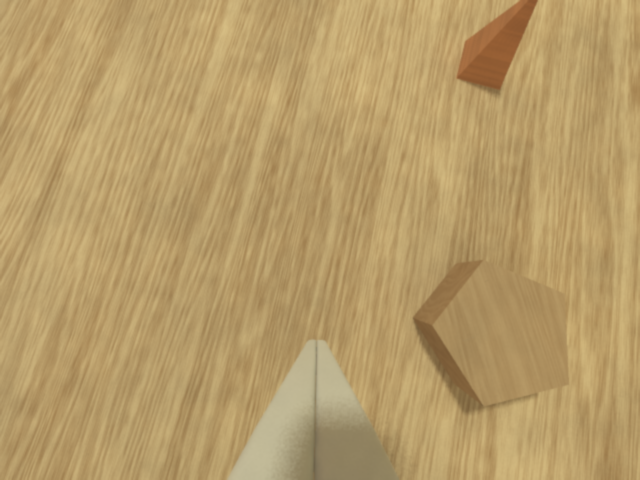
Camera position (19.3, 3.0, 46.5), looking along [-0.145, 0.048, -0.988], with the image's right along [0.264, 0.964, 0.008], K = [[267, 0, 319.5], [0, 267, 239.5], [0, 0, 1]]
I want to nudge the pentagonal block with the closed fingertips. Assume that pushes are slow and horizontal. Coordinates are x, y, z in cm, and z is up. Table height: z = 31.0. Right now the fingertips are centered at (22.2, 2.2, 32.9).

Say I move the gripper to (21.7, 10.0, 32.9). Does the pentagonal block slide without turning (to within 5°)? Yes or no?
No
